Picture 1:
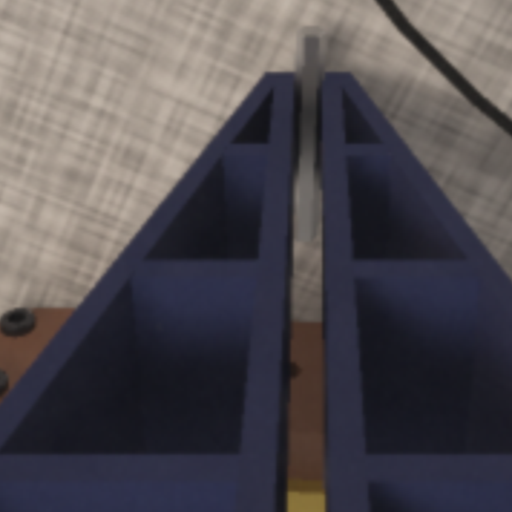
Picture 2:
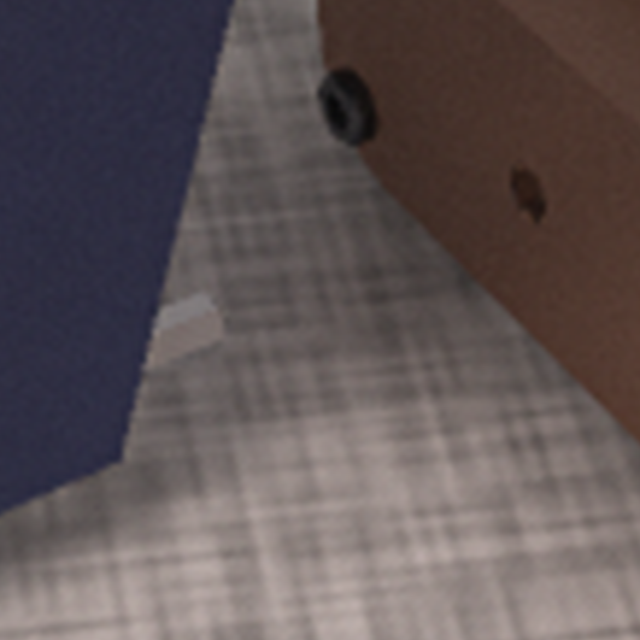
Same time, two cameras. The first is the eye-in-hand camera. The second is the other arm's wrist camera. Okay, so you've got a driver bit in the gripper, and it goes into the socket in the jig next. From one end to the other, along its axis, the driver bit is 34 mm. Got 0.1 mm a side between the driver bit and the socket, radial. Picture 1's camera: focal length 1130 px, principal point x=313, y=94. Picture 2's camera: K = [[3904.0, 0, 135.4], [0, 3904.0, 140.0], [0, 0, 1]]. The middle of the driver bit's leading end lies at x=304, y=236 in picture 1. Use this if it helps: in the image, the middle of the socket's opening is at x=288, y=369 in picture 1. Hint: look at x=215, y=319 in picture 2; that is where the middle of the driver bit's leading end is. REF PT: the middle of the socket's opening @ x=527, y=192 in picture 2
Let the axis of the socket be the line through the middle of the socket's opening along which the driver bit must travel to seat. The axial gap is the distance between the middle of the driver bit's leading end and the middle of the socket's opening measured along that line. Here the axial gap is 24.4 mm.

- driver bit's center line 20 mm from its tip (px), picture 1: x=308, y=119
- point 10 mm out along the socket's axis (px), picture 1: x=290, y=319
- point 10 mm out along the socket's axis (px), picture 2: x=407, y=241
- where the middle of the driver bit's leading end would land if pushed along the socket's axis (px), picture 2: x=511, y=198
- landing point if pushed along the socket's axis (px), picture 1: x=300, y=362

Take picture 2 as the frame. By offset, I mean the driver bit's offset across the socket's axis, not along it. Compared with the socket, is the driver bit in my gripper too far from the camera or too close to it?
It's too far from the camera.

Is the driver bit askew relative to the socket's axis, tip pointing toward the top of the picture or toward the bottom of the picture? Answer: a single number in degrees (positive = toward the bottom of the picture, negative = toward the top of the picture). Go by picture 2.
0

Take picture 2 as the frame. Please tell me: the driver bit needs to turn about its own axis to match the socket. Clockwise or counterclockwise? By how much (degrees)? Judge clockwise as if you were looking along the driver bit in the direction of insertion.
Unclear from this view: somewhere between 13° clockwise and 17° counterclockwise. I'd look again from closer, or from another side.

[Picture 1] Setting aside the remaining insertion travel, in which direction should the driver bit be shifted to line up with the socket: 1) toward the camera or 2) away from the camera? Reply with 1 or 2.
1
